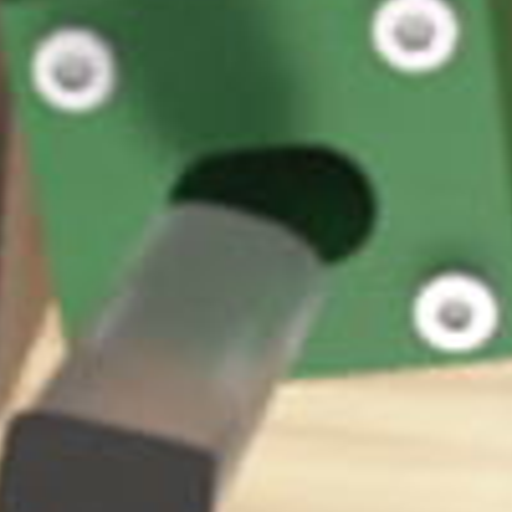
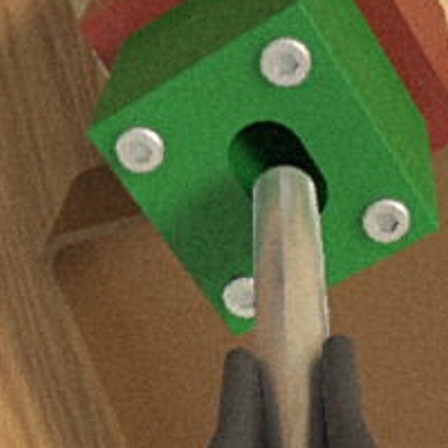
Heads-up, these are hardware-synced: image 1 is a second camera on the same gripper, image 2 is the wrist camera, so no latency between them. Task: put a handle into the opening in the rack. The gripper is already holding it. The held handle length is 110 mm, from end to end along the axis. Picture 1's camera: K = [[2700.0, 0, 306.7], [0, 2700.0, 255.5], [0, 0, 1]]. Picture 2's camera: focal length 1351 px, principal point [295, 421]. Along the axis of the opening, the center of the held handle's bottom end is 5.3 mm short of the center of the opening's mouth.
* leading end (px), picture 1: [244, 245]
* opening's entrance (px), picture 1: [271, 210]
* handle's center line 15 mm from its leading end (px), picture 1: [197, 330]
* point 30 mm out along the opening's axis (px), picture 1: [225, 379]
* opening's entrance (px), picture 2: [278, 175]
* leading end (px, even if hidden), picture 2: [286, 199]
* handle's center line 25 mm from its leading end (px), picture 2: [291, 305]
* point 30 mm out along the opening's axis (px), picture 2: [268, 278]
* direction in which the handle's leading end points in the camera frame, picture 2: [-0.03, -0.63, 0.78]
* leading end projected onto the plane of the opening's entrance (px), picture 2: [287, 182]
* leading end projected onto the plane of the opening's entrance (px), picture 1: [252, 219]
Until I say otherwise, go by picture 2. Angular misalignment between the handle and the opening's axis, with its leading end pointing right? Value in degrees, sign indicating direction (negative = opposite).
-3.8
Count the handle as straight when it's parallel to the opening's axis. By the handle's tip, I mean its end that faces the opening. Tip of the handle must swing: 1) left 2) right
2
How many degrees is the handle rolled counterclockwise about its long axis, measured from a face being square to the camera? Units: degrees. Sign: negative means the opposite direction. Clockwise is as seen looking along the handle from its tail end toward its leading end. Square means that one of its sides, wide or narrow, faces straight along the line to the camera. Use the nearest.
6.1
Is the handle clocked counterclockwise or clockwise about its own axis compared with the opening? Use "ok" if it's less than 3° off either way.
clockwise
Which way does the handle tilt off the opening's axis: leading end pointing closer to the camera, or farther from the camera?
closer
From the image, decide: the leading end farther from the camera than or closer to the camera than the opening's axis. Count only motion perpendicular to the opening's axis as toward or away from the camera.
farther
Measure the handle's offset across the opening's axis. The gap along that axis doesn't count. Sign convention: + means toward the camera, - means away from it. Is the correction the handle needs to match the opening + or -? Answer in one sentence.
The correction is +.
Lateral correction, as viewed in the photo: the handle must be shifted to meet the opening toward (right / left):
Left
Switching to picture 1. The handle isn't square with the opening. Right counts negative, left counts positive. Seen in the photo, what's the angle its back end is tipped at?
6.0°
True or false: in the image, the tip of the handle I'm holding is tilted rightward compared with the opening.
True
